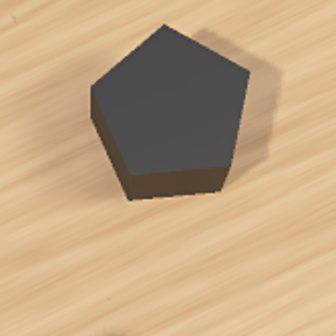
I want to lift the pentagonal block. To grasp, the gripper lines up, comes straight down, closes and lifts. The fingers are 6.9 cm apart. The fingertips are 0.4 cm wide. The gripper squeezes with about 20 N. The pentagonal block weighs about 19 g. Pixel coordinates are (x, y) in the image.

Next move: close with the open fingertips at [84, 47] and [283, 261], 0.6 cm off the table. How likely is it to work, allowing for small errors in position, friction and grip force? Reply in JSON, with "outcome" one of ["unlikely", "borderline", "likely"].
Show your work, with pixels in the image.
Way in: clear.
The fingers overlap it by 2.0 cm from their tips.
Width at the pads: 3.3 cm
Once gripped, the pads press on it head-on.
Weight: about 19 g
Center of mass: [170, 120], 0.3 cm horizontally from the middle of where it's gripped
The pads can hold that.
Answer: {"outcome": "likely"}
